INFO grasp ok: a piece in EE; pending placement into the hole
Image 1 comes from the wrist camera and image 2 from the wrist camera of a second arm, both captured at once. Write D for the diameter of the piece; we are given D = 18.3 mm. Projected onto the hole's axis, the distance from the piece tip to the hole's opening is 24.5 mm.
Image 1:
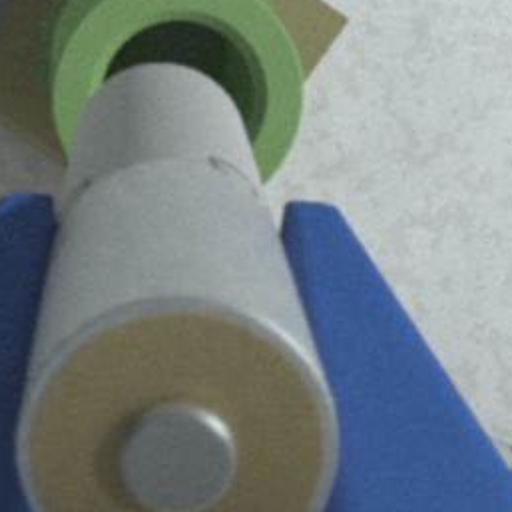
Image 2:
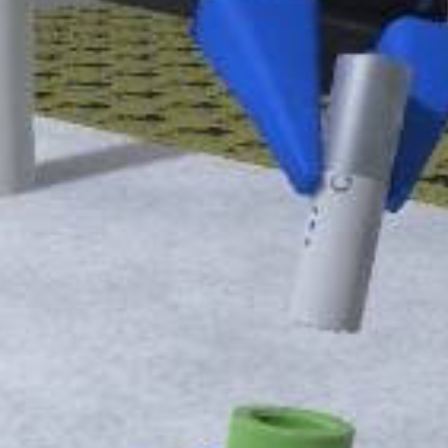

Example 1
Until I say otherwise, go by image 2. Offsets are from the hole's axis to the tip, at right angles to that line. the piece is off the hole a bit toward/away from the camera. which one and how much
away, 1.5 mm
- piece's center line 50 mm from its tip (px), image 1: (171, 342)
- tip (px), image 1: (159, 147)
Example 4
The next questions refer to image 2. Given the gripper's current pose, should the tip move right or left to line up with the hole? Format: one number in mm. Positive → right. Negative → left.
-4.0
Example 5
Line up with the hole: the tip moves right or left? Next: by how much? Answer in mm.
left, 4.0 mm
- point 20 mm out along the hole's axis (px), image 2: (304, 342)
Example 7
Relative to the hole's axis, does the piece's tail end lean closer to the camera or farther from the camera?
farther
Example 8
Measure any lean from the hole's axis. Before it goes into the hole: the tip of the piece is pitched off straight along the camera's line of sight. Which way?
Toward the lens
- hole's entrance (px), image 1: (178, 98)
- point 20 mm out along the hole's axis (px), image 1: (195, 136)
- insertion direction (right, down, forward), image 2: [-0.11, 0.97, 0.23]
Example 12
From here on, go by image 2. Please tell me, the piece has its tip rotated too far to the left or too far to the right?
Too far to the left.
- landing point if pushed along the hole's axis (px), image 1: (144, 99)
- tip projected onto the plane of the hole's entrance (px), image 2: (308, 420)
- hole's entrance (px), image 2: (292, 419)
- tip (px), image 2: (322, 326)
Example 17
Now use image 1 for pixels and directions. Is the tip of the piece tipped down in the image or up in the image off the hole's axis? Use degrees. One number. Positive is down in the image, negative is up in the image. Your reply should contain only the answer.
-1
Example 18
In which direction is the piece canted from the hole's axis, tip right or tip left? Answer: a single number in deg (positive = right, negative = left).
3
